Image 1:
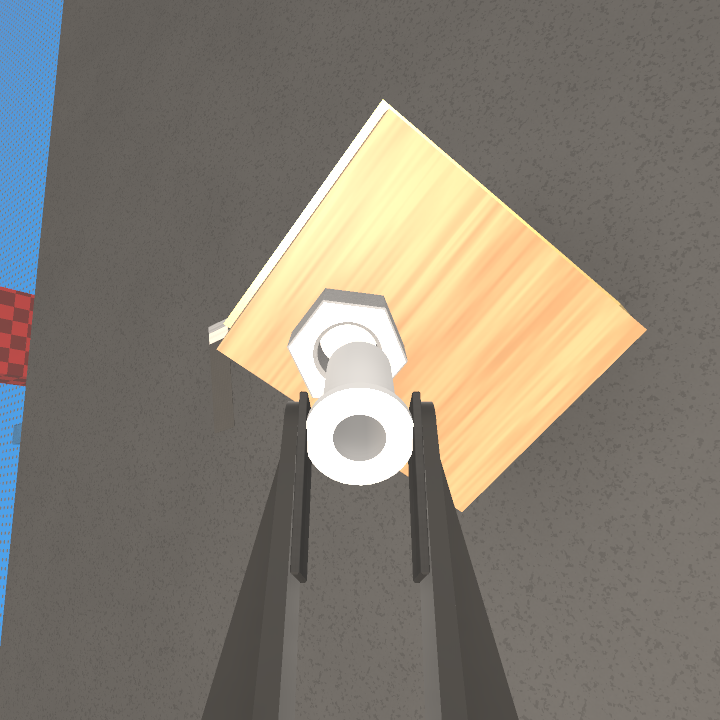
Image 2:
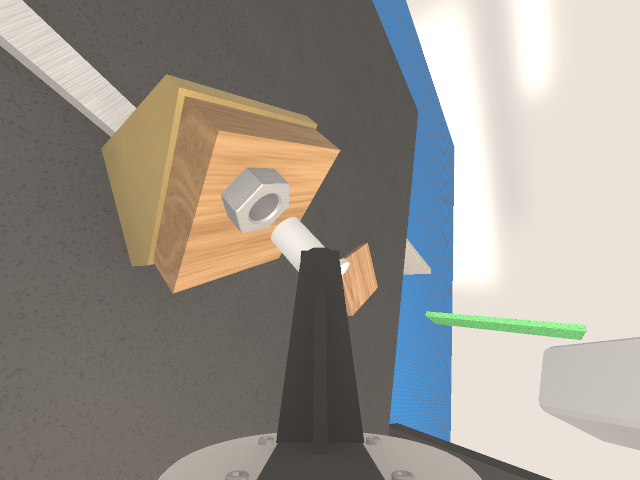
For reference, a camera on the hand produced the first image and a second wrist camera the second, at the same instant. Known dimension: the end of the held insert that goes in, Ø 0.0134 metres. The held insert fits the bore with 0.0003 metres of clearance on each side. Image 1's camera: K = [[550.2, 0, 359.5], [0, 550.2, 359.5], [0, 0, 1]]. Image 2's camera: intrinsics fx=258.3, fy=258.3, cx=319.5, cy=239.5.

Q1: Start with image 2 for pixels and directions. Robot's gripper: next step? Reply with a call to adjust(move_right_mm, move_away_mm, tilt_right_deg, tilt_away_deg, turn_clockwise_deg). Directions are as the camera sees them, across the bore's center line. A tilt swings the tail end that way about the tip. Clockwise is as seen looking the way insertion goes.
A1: adjust(-0.1, -2.6, 0, 0, 0)
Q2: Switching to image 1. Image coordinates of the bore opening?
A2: (347, 355)
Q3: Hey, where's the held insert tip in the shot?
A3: (358, 371)
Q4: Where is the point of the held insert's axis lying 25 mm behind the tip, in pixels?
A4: (359, 431)
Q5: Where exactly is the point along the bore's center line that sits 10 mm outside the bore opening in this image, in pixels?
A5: (347, 372)
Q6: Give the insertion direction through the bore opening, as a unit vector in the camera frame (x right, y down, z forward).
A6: [-0.01, -0.38, 0.93]
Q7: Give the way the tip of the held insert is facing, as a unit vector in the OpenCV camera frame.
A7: [-0.01, -0.38, 0.93]
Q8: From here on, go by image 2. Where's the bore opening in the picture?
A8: (265, 209)
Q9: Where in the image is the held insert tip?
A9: (284, 229)
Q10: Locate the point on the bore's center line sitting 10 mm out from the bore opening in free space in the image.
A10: (280, 225)
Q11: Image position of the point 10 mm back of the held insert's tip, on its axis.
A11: (300, 247)
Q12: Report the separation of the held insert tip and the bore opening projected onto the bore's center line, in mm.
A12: 11 mm
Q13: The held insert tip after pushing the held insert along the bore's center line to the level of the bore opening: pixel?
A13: (268, 211)
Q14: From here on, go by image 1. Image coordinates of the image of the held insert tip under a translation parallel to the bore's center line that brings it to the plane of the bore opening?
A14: (358, 352)
